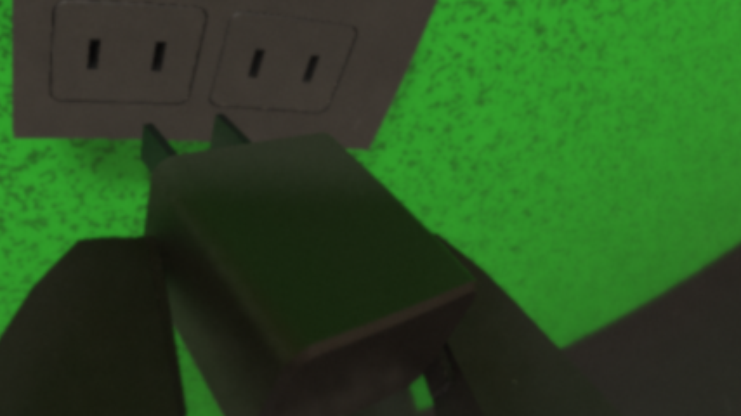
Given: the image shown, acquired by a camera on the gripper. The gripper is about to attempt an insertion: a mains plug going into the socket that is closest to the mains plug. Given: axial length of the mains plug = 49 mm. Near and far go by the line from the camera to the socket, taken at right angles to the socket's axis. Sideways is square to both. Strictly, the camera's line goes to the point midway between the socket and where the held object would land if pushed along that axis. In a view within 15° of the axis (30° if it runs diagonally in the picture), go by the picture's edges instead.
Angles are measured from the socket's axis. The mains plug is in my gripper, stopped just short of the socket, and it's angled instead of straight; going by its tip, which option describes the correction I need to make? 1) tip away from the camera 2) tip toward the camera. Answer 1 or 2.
2
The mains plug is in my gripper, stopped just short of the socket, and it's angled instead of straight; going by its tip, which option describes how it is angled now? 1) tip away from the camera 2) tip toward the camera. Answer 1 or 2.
1
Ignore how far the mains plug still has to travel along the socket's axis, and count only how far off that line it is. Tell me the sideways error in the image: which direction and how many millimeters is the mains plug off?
Right, 5.4 mm
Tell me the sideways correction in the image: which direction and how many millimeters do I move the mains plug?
Left, 5.4 mm
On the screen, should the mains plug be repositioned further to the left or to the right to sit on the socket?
It should be repositioned further to the left.
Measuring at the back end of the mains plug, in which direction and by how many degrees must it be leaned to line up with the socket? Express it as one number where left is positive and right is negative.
+16°
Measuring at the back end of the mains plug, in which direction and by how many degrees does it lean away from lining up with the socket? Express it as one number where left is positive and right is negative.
-16°
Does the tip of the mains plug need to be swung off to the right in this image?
Yes.
